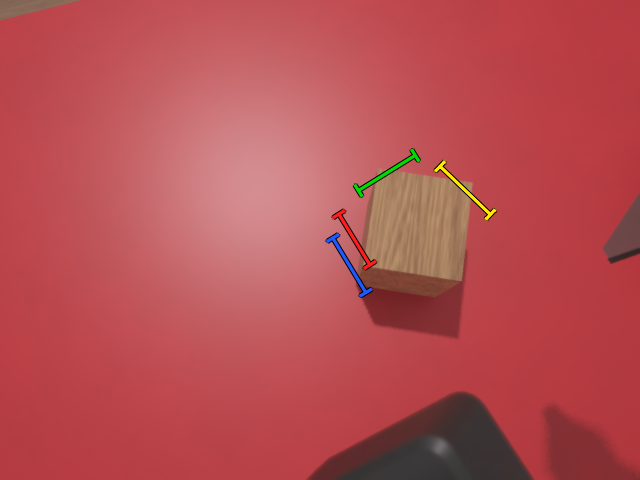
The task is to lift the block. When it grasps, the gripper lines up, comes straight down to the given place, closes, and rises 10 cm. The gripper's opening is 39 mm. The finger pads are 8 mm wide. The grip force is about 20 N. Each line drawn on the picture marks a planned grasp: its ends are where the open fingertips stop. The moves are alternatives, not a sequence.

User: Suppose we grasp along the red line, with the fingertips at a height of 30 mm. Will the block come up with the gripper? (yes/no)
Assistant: no

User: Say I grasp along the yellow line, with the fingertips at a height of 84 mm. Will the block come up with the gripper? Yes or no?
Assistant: No

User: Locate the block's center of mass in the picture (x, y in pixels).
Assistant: [408, 238]
